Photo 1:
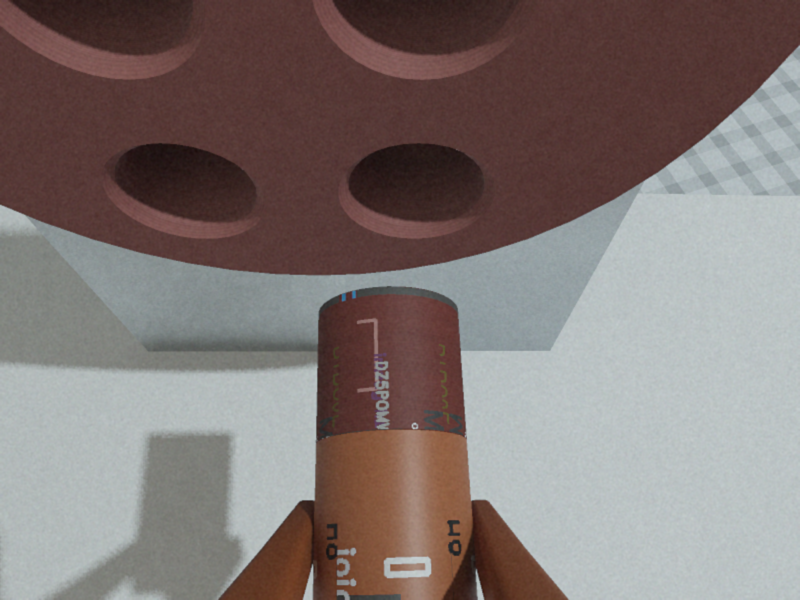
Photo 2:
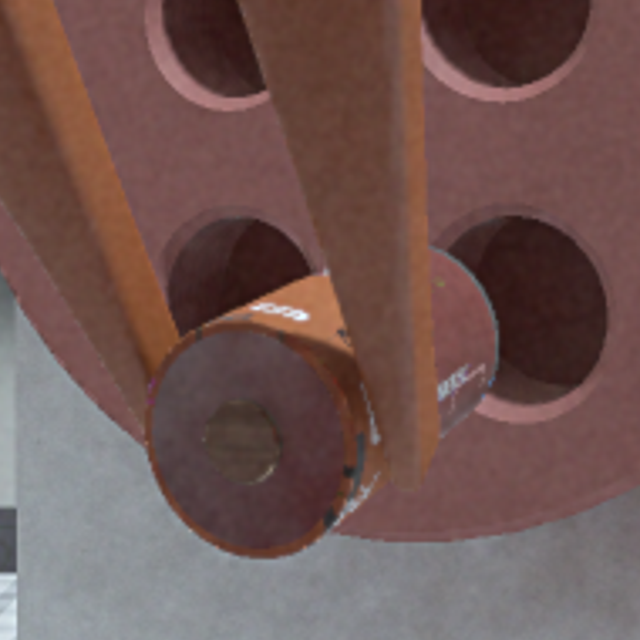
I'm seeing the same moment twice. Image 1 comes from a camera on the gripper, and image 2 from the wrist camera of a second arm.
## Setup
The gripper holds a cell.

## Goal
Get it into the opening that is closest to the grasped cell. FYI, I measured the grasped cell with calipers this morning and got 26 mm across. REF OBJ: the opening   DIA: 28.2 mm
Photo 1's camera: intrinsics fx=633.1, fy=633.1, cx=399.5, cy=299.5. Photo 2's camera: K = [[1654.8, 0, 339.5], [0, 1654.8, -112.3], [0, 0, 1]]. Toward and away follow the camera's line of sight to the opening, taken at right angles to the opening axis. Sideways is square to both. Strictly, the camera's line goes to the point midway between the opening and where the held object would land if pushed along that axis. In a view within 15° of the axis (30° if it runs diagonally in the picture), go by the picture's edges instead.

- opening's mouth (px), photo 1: (416,196)
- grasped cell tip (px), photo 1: (388,312)
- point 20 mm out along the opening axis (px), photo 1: (418,280)
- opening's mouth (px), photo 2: (512,312)
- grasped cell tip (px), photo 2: (409,335)
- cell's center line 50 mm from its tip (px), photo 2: (245,439)
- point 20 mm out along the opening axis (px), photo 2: (465,330)
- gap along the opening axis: 26.7 mm
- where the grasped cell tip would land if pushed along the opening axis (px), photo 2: (477,311)
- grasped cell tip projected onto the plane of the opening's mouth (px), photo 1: (389,196)

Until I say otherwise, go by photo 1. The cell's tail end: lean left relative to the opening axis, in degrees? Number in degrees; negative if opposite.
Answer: -1

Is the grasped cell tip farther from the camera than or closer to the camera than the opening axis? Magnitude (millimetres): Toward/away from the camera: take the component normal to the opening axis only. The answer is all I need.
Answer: closer, 0.1 mm

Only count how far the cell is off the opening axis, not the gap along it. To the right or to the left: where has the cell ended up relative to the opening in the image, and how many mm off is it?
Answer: To the left, 5.7 mm

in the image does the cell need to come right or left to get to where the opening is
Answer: right

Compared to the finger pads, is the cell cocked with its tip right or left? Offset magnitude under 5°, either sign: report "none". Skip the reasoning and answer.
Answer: none

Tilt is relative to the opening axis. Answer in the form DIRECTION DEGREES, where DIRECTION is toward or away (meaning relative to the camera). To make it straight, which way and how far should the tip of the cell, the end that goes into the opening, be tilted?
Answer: away 5

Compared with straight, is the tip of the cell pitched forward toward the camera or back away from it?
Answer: The tip is pitched forward toward the camera.
